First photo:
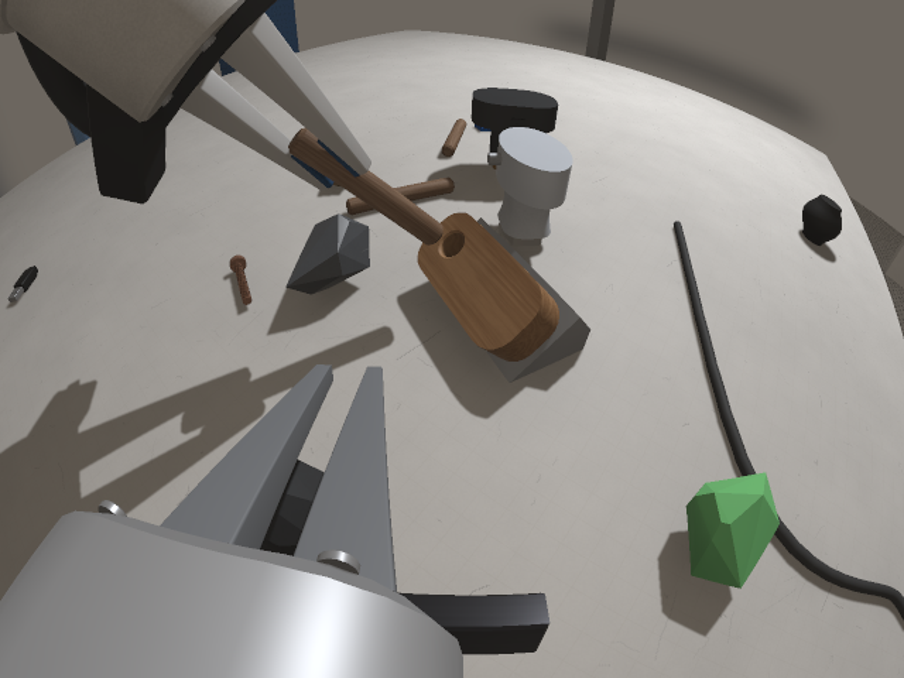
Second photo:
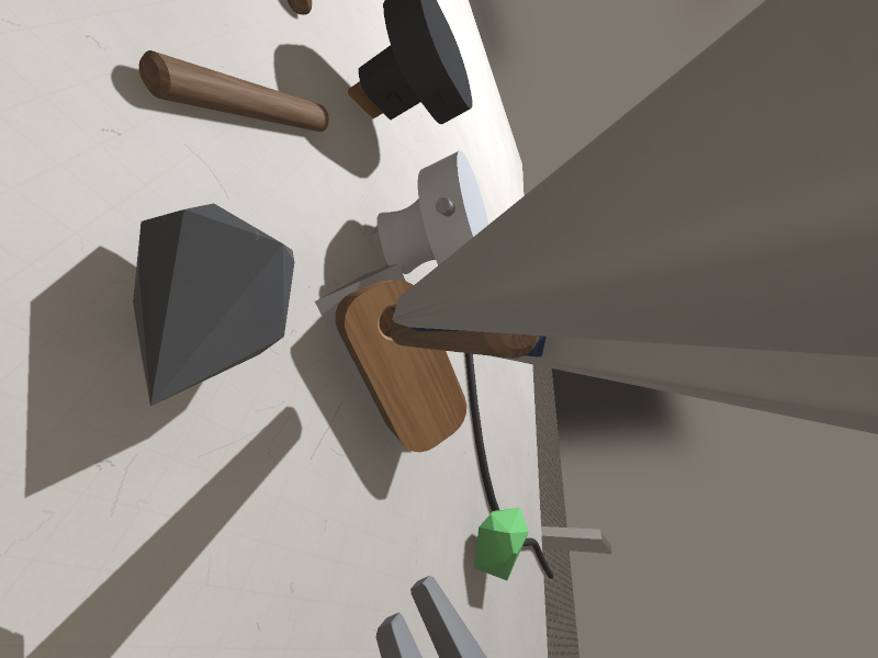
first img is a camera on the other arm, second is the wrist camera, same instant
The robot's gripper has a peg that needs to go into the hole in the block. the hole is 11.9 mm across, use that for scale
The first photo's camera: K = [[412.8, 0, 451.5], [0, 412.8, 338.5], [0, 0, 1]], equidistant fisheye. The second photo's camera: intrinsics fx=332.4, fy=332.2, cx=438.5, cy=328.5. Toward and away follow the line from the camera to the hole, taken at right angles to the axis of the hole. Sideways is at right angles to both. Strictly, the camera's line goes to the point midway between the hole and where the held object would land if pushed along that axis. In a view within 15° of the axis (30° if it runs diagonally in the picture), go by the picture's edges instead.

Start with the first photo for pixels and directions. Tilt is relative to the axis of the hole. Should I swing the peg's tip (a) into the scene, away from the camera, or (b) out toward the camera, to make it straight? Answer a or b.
a
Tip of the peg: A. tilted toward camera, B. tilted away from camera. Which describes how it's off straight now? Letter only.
A
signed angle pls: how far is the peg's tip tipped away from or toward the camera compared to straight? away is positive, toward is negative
-10°
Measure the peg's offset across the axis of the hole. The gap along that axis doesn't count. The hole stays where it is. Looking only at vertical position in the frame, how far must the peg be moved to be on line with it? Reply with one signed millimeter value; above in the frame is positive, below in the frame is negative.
+1.5 mm
